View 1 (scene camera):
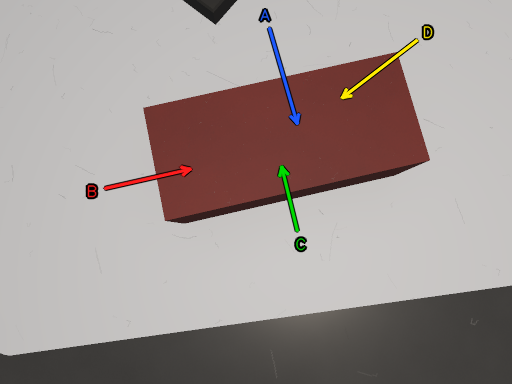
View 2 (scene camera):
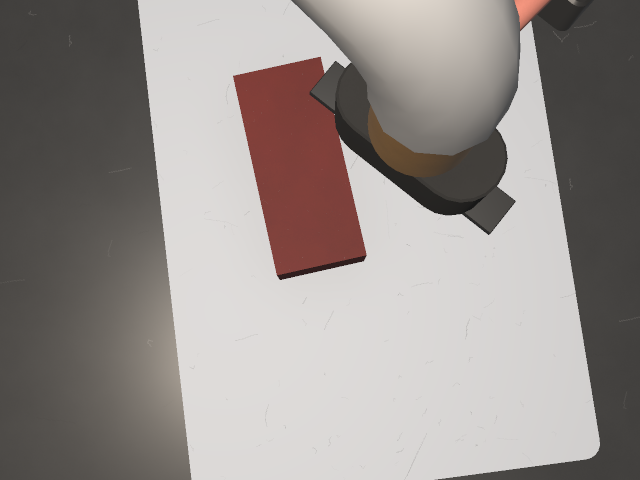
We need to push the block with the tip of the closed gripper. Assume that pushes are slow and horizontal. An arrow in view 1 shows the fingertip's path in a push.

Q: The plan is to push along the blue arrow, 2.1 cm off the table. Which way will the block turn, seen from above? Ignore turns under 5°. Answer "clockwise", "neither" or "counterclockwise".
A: clockwise
